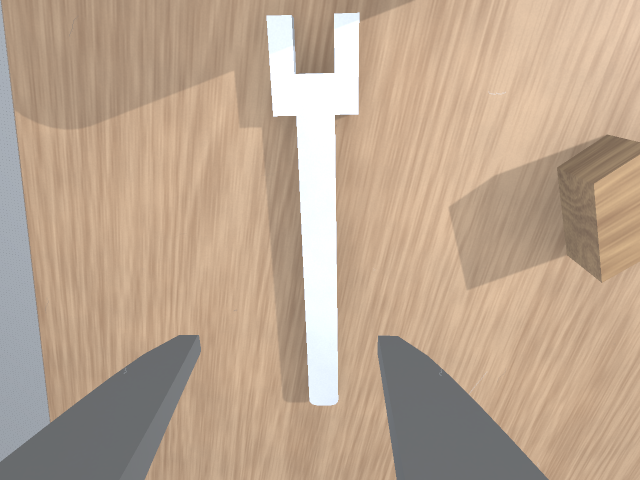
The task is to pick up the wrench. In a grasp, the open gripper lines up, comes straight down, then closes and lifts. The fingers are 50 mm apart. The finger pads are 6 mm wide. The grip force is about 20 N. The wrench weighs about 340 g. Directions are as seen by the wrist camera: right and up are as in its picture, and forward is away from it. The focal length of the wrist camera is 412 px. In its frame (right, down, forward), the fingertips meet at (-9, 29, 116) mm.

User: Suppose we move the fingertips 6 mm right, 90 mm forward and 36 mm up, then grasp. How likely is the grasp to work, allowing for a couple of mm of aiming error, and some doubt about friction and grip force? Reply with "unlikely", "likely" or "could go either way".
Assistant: could go either way
